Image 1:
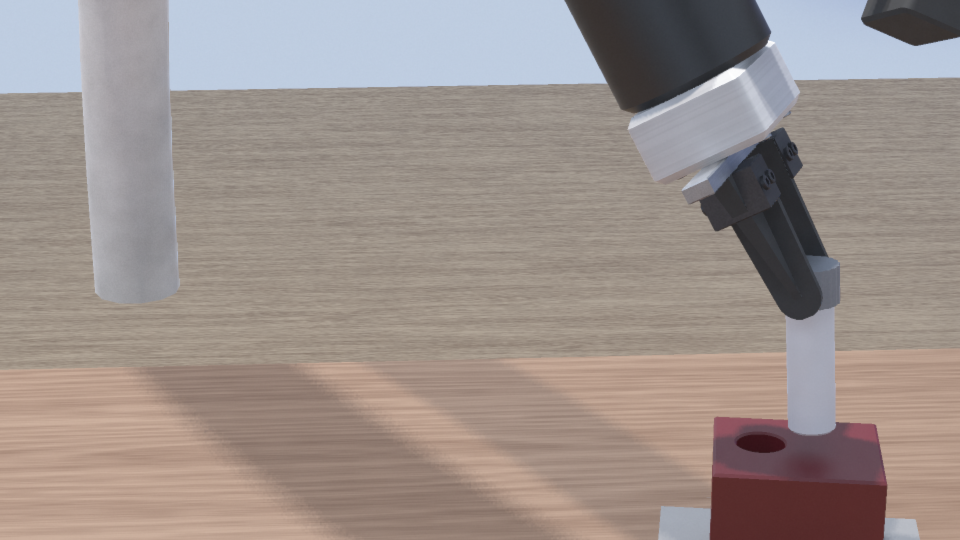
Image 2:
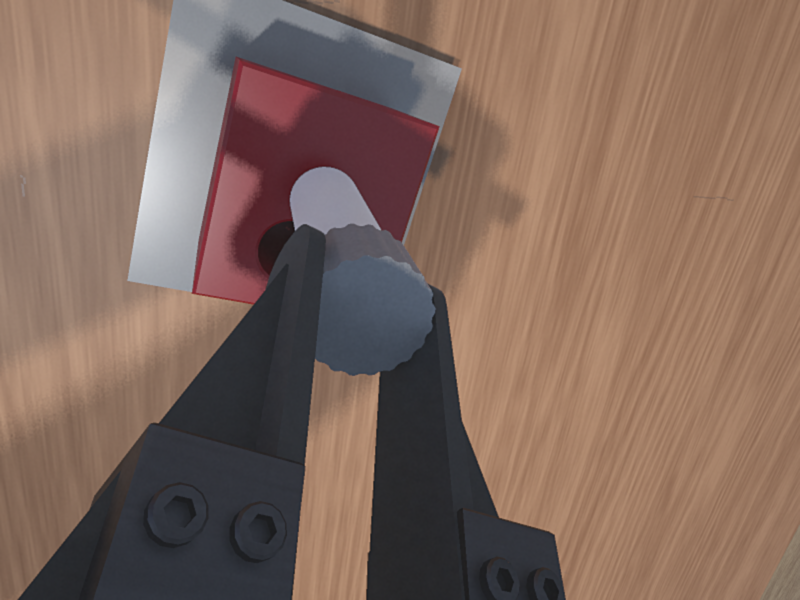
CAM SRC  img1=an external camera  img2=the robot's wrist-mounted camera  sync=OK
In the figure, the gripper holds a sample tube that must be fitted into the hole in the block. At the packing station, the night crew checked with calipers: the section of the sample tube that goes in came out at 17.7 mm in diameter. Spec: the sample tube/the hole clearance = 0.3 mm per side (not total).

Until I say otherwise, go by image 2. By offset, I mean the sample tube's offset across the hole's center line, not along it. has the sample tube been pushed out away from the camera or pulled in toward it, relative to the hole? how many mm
pulled in toward the camera, 12.6 mm
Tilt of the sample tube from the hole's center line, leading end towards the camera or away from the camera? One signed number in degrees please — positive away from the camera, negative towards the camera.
-2
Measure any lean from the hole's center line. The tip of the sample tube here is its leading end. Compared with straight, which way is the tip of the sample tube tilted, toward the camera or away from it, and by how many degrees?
Toward the camera, 2°
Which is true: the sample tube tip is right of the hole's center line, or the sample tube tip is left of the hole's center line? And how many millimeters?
14.1 mm right
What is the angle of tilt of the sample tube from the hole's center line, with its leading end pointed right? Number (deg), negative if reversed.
+4
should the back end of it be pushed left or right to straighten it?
right
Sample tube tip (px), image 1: [811, 428]
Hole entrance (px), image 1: [760, 442]
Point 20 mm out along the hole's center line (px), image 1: [763, 393]
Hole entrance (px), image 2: [291, 253]
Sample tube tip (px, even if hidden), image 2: [324, 200]
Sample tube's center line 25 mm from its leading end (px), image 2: [336, 233]
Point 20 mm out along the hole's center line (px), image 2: [300, 279]
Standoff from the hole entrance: 8.1 mm
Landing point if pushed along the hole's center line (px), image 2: [319, 192]
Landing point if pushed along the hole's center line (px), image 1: [810, 448]
